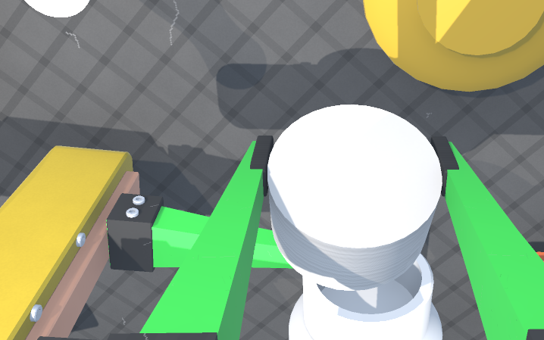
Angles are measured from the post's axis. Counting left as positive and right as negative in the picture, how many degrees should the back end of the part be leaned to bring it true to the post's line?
3°
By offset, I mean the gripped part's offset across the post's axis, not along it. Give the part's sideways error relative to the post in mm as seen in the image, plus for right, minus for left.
-6.8 mm
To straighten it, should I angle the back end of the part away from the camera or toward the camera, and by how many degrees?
Away from the camera, 21 degrees
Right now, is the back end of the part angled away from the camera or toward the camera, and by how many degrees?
Toward the camera, 21 degrees
